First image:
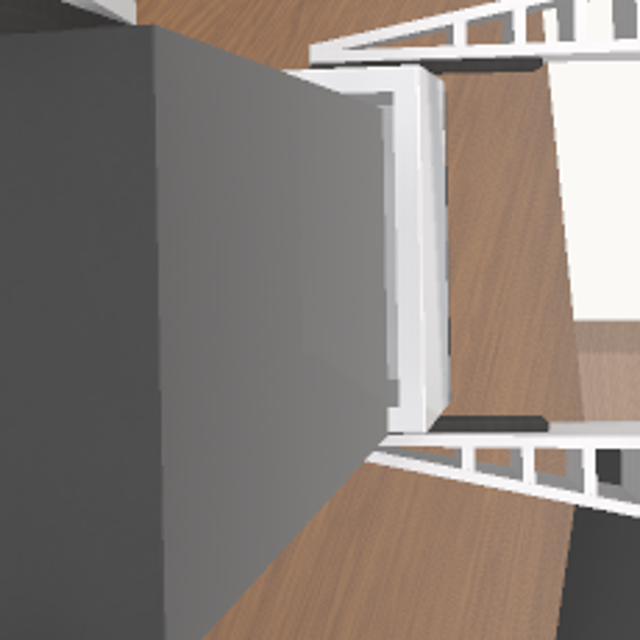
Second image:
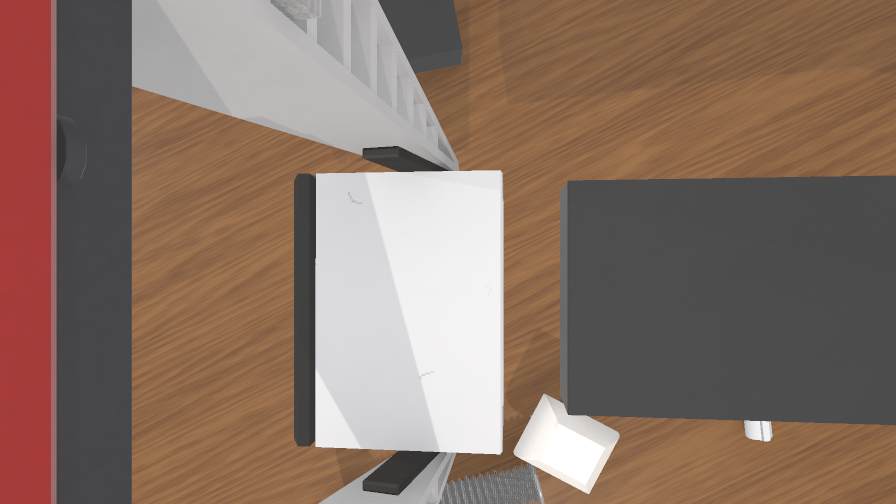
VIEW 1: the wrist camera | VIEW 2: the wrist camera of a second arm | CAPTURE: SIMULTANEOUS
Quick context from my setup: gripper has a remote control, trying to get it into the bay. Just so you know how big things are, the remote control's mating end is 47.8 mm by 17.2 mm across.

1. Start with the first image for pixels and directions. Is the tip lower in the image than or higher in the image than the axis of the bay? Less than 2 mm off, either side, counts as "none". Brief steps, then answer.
Tip at (327, 271), bay at (337, 250)
Gap along the axis ≈ 13.2 mm
Pushed straight in, it lands at (341, 267)
Its miss has a component of 17.5 px down in the image
Scale that way ≈ 6.4 px/mm
Offset = 17.5 / 6.4 = 2.7 mm
Final answer: lower

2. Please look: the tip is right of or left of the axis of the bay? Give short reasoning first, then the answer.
Tip at (327, 271), bay at (337, 250)
Gap along the axis ≈ 13.2 mm
Pushed straight in, it lands at (341, 267)
Its miss has a component of 4.5 px right
Scale that way ≈ 6.41 px/mm
Offset = 4.5 / 6.41 = 0.7 mm
Final answer: right

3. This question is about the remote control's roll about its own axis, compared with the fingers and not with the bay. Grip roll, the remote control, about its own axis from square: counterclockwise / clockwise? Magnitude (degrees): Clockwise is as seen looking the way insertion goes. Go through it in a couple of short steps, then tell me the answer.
Across its tip, its midline runs from (324, 110) to (330, 432)
Square in the fingers, that would run from (324, 110) to (330, 432)
So it's rolled about 0°
Final answer: 0°

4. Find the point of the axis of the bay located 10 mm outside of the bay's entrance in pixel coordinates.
(326, 252)

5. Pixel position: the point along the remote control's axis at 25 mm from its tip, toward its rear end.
(295, 280)

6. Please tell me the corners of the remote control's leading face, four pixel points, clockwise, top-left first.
(267, 112), (382, 108), (388, 434), (273, 431)

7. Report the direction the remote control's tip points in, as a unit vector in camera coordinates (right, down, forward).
[0.29, -0.01, 0.96]

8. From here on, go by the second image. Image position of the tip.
(563, 295)

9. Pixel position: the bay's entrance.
(503, 306)

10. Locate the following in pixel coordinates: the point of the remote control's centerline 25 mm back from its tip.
(682, 295)

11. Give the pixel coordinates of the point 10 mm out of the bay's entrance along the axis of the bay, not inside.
(548, 307)

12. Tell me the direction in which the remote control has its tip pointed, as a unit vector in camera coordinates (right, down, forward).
[-0.99, 0.00, 0.12]

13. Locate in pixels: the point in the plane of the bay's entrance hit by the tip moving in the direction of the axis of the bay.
(502, 294)
